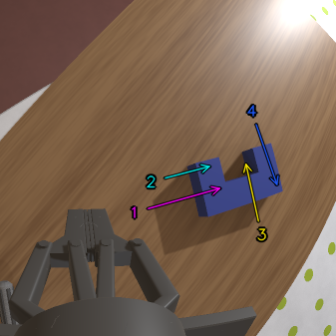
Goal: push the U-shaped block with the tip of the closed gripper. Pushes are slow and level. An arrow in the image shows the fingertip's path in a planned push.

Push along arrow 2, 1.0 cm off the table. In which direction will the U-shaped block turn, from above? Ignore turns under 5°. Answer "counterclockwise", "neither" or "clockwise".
clockwise
